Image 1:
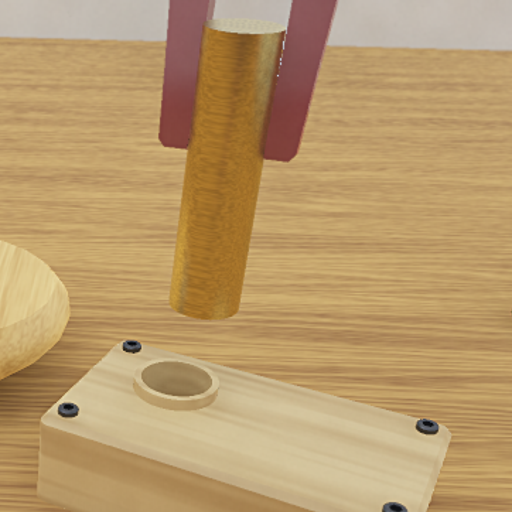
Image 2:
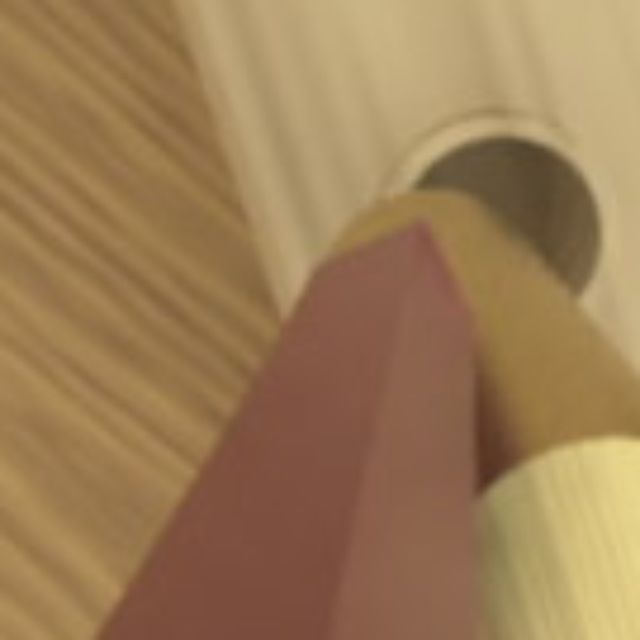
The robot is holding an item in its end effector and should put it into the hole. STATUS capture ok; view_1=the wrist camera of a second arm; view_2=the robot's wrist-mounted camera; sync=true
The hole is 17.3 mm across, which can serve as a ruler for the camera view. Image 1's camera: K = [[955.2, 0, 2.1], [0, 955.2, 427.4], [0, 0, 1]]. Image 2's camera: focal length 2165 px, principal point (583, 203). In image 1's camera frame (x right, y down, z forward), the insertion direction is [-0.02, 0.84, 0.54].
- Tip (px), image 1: (203, 304)
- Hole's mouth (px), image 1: (176, 378)
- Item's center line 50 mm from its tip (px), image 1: (234, 90)
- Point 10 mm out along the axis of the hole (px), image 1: (181, 342)
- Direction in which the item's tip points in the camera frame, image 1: [-0.02, 0.84, 0.54]
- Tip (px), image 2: (428, 299)
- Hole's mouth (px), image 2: (500, 238)
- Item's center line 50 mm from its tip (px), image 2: (554, 520)
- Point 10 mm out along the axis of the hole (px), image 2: (520, 264)
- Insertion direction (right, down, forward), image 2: [-0.20, -0.19, 0.96]
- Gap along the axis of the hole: 17 mm
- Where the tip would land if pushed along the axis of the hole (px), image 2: (401, 251)
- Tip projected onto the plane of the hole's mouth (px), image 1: (194, 366)

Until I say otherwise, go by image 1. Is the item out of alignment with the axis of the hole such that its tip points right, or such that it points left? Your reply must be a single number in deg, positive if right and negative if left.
0

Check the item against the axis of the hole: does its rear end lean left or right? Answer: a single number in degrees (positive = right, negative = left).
0

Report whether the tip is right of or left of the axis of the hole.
Right

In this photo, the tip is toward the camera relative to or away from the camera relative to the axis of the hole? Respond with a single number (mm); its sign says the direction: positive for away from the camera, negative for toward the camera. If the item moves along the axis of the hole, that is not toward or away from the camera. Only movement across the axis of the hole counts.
+7
